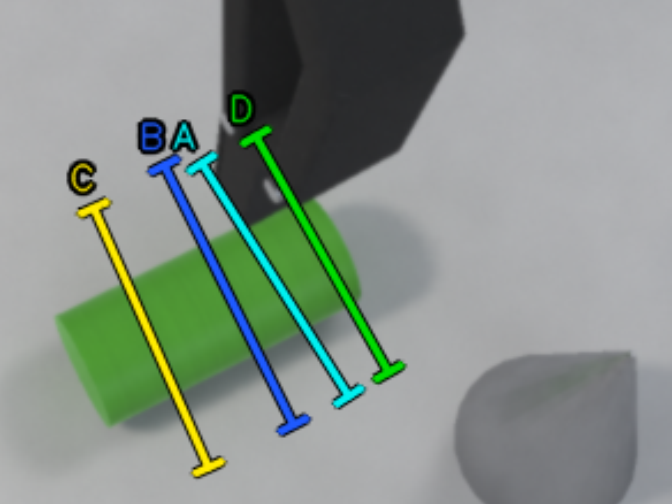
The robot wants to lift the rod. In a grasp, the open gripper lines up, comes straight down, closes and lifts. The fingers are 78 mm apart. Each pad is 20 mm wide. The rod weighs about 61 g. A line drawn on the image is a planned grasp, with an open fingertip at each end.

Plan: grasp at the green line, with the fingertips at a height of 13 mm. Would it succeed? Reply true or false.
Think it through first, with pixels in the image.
Open fingertips: (255, 136) and (388, 372)
Way in: clear.
The fingers overlap it by 20 mm from their tips.
Width at the pads: 33 mm
Once gripped, the pads press on it head-on.
Weight: about 61 g
Center of mass: (207, 309), 35 mm horizontally from the middle of where it's gripped
The pads can hold that.
Answer: true
